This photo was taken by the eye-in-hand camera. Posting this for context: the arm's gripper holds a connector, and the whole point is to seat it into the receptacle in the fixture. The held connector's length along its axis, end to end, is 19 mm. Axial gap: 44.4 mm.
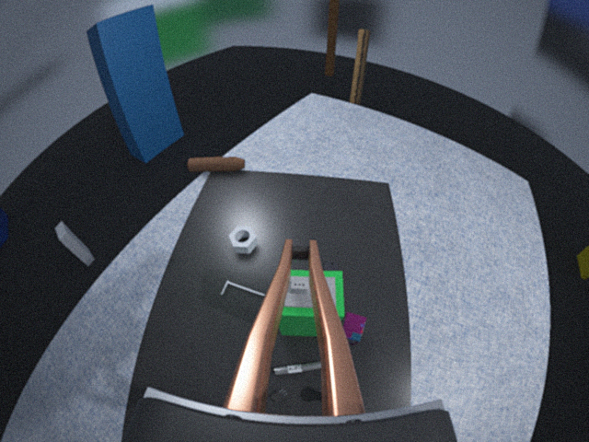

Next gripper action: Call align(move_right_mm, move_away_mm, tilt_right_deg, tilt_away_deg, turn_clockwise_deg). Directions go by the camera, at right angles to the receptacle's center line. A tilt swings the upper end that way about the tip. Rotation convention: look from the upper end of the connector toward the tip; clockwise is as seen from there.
align(0.0, -0.1, 0, 0, 0)
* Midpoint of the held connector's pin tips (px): [300, 261]
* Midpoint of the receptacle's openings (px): [299, 284]
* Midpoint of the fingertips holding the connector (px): [300, 249]
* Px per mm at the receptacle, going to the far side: 1.0
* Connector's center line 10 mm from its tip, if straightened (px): [300, 254]
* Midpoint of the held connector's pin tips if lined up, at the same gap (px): [300, 261]
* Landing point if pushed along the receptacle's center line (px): [299, 284]
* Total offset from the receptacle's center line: 0.1 mm
